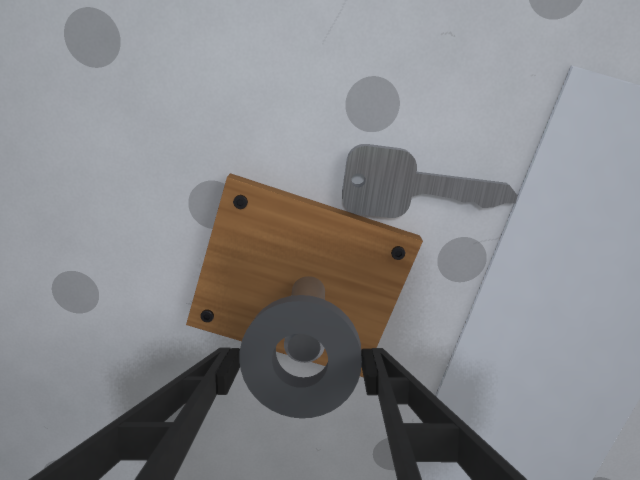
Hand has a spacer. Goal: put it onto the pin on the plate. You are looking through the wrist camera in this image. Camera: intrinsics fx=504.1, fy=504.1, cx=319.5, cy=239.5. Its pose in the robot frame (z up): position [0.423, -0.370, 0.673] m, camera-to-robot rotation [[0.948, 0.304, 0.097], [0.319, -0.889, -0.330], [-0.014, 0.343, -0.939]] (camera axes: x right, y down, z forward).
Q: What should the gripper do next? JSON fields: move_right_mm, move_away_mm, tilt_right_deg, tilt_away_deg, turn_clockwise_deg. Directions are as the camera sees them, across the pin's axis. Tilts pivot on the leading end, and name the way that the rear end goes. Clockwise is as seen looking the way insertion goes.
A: {"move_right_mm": 0.2, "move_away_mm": 0.7, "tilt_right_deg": 4, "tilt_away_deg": 11, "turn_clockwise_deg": 0}
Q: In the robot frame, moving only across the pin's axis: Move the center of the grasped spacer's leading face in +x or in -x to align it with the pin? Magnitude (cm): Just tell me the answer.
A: +x, 0.04 cm
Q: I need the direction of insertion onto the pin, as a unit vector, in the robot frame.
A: [0.00, 0.00, -1.00]
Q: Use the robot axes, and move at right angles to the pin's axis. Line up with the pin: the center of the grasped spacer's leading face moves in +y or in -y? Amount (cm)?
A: -y, 0.06 cm
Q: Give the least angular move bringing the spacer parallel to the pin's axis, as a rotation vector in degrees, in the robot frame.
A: [10, 7, 0]
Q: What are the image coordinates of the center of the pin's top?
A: x=304, y=347
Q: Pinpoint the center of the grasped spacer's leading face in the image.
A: x=302, y=351
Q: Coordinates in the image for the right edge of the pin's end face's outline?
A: x=320, y=348
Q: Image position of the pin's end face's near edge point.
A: x=305, y=333
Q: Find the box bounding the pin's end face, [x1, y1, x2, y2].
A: [287, 333, 320, 361]
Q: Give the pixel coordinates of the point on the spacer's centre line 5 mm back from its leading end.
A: x=300, y=360
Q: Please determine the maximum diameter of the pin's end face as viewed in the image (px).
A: 33 px
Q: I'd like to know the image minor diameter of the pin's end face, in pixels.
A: 28 px
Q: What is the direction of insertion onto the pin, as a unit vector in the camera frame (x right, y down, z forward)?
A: [0.01, -0.34, 0.94]
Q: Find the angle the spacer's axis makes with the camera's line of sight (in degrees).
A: 22 degrees
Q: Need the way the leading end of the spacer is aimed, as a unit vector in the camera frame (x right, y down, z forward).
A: [0.08, -0.15, 0.99]
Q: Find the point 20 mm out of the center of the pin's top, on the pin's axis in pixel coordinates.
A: x=299, y=401
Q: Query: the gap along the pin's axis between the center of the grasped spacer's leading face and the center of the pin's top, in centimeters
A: 0.29 cm
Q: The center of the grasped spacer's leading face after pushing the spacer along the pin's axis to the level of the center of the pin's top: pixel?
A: x=303, y=345
